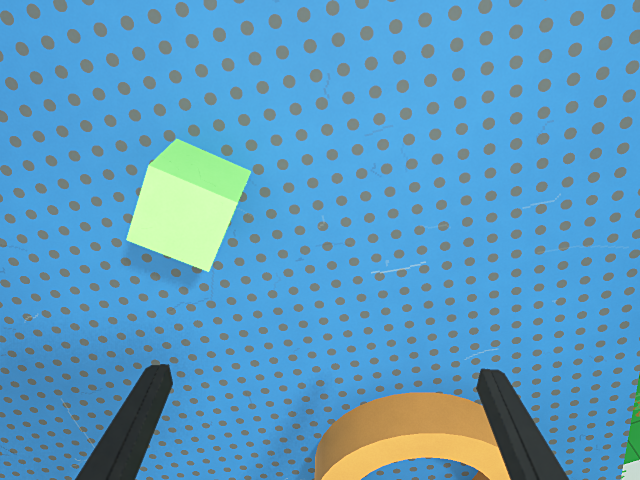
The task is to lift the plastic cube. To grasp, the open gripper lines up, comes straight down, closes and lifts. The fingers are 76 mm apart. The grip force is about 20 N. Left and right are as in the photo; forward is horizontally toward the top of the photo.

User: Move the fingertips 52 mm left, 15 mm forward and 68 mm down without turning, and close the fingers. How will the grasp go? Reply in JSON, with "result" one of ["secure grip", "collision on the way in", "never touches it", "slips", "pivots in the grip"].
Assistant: {"result": "secure grip"}

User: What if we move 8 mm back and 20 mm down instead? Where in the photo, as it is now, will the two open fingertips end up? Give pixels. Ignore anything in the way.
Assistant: [196, 343] and [453, 346]

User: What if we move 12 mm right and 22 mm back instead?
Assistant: [227, 432] and [508, 436]

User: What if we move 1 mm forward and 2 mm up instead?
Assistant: [168, 377] and [481, 382]

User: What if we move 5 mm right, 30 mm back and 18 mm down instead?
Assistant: [219, 402] and [460, 405]

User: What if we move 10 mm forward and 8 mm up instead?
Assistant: [154, 366] and [497, 371]

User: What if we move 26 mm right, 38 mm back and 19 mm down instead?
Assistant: [286, 416] and [520, 420]

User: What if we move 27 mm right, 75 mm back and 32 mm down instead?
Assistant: [296, 454] and [491, 457]
